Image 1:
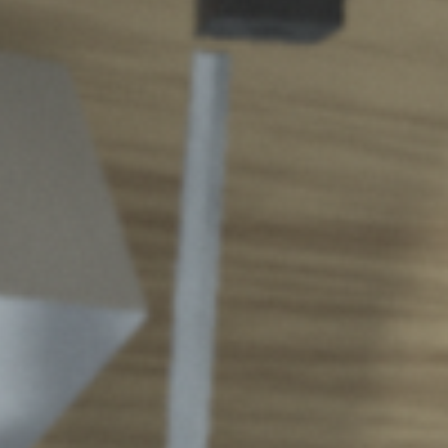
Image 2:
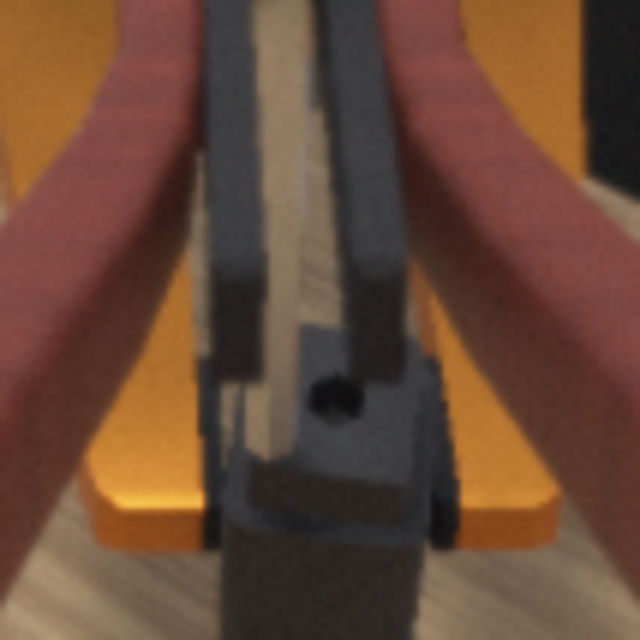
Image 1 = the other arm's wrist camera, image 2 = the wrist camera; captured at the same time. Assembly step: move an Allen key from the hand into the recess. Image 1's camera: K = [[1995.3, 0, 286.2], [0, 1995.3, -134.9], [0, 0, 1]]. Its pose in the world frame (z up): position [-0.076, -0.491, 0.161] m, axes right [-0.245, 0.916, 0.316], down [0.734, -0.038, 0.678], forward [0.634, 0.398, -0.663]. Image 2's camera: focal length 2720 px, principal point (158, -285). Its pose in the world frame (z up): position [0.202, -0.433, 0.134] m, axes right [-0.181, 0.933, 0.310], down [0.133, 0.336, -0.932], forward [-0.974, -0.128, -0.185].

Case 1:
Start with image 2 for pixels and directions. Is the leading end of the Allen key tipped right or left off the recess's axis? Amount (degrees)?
right, 1°
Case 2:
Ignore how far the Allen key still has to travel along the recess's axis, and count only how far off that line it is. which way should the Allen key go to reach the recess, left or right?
right
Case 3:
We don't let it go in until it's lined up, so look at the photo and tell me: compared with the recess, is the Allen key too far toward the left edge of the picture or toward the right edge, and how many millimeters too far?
Toward the left edge, 4.0 mm
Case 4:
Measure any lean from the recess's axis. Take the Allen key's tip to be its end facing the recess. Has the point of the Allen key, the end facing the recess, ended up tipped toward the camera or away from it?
Away from it
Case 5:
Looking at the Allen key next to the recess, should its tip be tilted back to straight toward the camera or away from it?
Its tip should be tilted back toward the camera.
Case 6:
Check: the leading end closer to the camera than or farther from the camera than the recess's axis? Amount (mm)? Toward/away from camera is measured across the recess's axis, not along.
closer, 3.9 mm
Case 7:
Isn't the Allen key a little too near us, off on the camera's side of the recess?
Yes
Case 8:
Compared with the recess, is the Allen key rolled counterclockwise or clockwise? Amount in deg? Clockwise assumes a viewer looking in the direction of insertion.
Hard to tell from this view: probably between 22° clockwise and 9° counterclockwise. A closer look or another angle would help.
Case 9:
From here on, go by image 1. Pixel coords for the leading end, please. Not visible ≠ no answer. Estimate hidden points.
(211, 50)
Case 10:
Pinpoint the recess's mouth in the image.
(267, 32)
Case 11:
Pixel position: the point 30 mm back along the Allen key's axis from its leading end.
(187, 427)
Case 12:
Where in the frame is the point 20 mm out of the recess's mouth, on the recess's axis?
(259, 287)
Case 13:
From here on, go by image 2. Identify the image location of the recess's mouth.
(336, 399)
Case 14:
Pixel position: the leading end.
(270, 437)
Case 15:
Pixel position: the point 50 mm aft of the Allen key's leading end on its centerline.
(279, 8)
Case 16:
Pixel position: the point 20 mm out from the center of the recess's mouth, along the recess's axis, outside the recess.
(351, 211)
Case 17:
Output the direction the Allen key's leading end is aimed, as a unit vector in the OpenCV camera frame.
[0.02, 0.63, 0.78]
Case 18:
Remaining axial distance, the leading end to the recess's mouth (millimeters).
1.2 mm
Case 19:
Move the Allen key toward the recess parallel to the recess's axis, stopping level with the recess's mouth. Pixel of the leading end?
(270, 447)
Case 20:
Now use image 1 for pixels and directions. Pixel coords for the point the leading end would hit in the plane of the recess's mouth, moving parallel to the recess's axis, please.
(212, 36)
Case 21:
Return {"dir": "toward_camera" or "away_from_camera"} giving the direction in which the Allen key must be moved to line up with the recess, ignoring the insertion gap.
{"dir": "toward_camera"}
